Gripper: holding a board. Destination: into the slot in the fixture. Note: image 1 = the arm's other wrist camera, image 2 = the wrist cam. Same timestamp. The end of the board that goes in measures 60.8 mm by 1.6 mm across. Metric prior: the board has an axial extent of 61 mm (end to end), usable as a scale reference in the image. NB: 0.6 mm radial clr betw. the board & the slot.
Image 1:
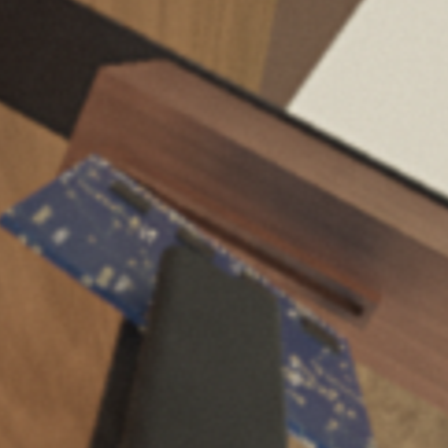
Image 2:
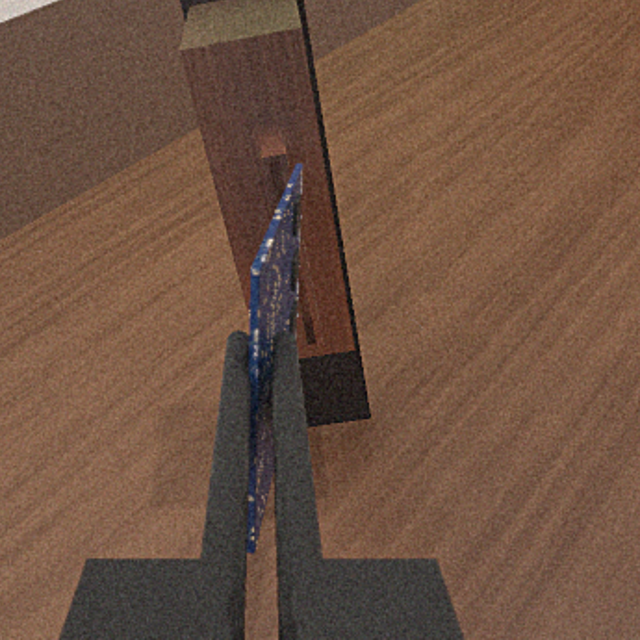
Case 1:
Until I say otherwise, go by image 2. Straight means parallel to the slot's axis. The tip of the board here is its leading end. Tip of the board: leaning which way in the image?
Right
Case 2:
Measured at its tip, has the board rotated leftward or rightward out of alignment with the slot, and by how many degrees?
Rightward, 10°
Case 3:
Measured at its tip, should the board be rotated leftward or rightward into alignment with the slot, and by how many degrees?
Leftward, 10°
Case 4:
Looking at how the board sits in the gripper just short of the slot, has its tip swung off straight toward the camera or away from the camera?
Its tip has swung 13° away from the camera.
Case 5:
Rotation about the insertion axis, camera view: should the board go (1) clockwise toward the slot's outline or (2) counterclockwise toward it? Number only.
2
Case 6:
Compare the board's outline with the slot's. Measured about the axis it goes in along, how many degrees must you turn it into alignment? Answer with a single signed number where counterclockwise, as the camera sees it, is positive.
+11 degrees
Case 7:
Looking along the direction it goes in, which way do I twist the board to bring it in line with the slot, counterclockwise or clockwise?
Twist it 11° counterclockwise.
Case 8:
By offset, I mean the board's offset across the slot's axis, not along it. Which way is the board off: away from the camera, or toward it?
toward
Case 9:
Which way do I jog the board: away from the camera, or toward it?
away
